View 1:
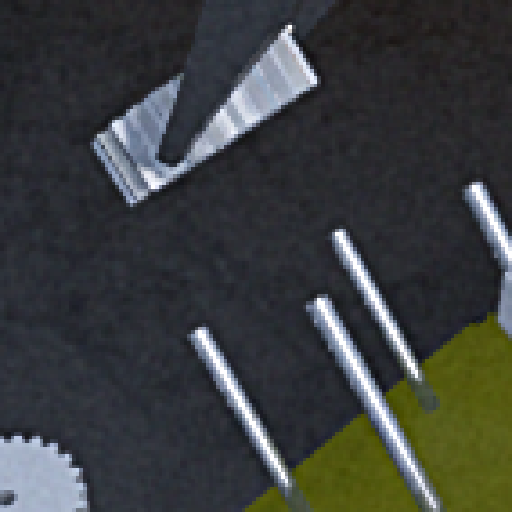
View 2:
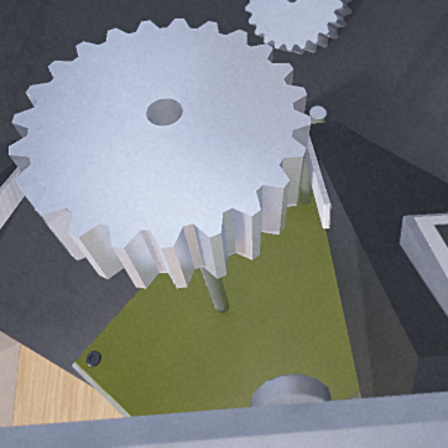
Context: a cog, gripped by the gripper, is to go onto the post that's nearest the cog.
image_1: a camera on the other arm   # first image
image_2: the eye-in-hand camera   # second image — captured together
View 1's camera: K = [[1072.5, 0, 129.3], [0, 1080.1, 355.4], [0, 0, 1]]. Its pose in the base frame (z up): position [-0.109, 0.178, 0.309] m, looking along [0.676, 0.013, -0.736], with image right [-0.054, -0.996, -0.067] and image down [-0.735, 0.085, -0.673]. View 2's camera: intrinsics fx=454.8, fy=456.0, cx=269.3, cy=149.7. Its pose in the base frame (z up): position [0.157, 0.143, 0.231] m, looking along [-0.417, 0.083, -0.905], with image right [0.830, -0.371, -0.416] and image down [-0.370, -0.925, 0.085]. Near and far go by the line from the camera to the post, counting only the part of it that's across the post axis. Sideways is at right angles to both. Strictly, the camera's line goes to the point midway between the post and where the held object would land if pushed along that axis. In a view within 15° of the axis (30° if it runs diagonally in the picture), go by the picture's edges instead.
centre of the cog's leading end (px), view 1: (222, 145)
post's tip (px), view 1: (315, 300)
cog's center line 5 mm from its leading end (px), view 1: (211, 127)
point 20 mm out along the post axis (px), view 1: (275, 229)
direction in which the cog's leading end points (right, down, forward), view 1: [0.54, 0.83, 0.10]
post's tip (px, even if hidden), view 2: (202, 247)
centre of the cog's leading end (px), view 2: (177, 165)
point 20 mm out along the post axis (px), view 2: (193, 217)
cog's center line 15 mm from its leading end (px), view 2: (166, 118)
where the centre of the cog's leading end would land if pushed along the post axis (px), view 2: (202, 243)
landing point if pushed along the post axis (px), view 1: (311, 302)
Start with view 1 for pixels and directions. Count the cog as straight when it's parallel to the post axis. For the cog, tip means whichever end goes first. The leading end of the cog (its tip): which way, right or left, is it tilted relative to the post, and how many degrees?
Right, 3°
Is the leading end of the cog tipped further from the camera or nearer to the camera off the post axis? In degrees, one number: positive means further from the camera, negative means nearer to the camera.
-2
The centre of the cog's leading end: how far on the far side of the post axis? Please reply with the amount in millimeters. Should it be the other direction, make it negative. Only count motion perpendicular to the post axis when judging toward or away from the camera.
0.3
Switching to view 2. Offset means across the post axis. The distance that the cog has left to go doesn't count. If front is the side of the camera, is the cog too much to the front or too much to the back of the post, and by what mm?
Too much to the back, 1.1 mm.
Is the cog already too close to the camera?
No
